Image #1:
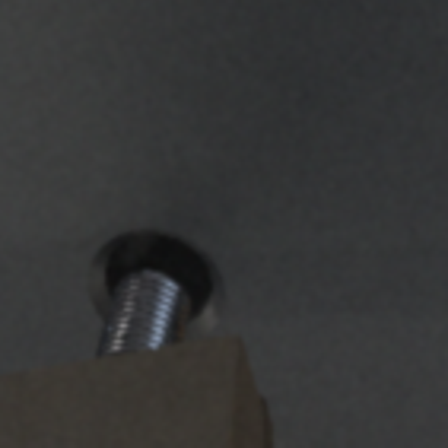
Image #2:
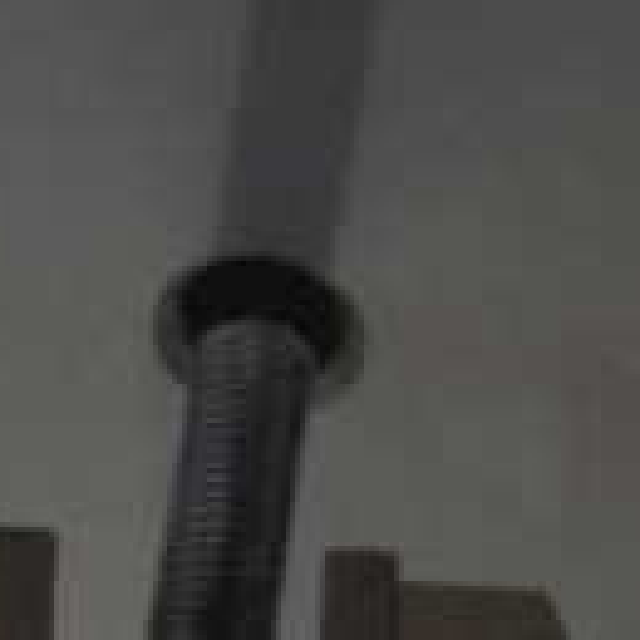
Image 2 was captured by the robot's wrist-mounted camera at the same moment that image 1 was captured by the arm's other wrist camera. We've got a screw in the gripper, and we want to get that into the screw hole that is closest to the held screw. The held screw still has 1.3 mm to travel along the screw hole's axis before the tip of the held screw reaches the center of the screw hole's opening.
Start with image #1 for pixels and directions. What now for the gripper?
It's lined up and straight, so guide it straight in.
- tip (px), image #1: x=152, y=303
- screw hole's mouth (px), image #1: x=155, y=289
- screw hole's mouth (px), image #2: x=259, y=336
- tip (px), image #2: x=254, y=362
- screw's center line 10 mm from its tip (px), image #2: x=219, y=584
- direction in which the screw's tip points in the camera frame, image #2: [0.17, -0.51, 0.84]
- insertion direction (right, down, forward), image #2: [0.17, -0.51, 0.84]
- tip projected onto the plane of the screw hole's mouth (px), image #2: x=259, y=336
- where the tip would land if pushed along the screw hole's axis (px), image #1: x=155, y=289
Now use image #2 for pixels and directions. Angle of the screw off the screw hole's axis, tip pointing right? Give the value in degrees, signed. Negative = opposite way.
0
